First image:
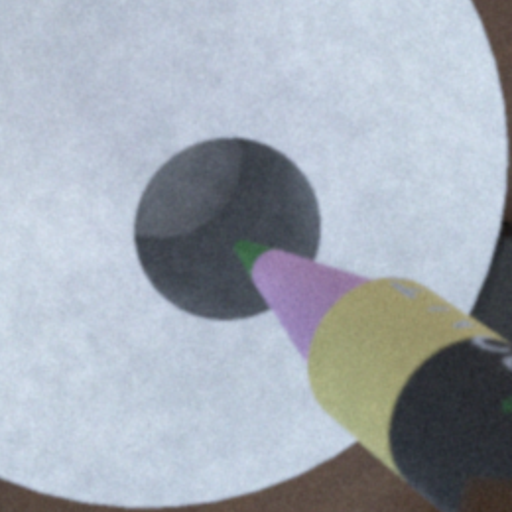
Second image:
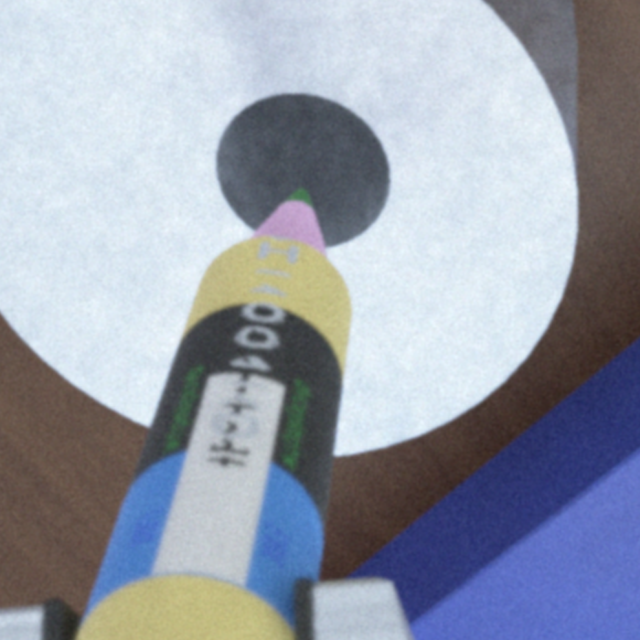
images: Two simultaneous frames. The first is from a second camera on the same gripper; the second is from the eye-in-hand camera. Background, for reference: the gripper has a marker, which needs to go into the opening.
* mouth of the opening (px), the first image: (230, 231)
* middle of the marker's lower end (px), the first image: (241, 246)
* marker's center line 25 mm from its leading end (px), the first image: (338, 320)
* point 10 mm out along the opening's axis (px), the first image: (252, 254)
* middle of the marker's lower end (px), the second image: (301, 195)
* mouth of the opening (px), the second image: (303, 174)
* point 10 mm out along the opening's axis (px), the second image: (292, 213)
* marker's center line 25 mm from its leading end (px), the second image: (283, 273)
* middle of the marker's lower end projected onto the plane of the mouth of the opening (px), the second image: (306, 174)
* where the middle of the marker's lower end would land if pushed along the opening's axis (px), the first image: (229, 234)
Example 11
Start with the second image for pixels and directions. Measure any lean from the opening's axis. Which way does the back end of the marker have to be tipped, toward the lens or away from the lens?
Away from the lens
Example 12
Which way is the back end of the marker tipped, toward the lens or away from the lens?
Toward the lens
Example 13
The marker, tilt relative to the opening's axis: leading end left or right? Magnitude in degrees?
0 deg
